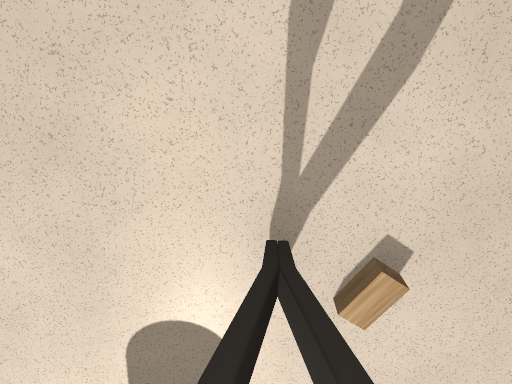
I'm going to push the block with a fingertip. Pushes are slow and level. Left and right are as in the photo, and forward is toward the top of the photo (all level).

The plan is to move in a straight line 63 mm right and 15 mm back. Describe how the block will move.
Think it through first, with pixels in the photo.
The push goes from (276, 256) to (387, 279).
In the photo, it goes mostly right.
The center of mass is at (369, 294).
The push's line passes above the center of mass.
Pushing right, above the center of mass, turns it clockwise.
Answer: It slides, and turns clockwise by about 50° (seen from above).
